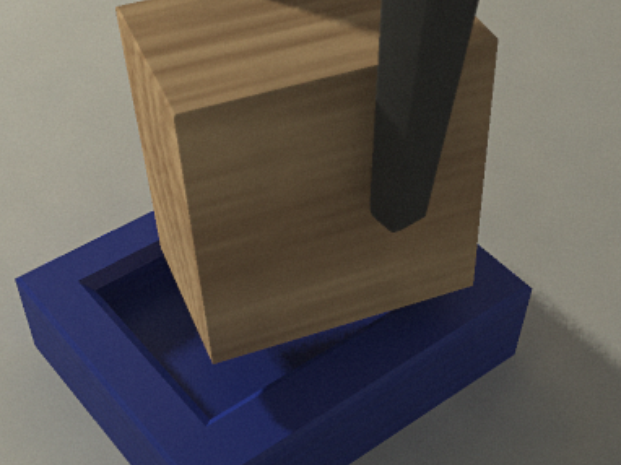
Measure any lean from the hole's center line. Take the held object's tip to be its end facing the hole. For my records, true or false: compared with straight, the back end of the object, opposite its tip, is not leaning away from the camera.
False
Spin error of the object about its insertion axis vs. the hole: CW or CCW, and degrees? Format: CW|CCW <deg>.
CW 17
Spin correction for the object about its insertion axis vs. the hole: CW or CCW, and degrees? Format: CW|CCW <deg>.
CCW 17
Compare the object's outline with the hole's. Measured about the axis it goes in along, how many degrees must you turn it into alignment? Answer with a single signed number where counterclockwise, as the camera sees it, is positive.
+17 degrees
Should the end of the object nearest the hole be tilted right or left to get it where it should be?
left
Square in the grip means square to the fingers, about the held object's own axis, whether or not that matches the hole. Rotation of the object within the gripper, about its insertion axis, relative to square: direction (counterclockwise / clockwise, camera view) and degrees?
clockwise, 17°
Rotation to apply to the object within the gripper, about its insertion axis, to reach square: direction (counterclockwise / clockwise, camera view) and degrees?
counterclockwise, 17°
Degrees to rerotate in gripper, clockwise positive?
-17°
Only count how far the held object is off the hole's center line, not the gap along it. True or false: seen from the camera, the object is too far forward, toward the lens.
True
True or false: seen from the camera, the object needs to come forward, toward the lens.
False
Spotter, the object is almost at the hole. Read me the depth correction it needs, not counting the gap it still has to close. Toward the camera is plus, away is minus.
-1.5 mm
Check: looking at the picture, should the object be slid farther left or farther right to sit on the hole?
Farther left
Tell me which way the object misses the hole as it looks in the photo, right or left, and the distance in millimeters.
Right, 7.5 millimeters
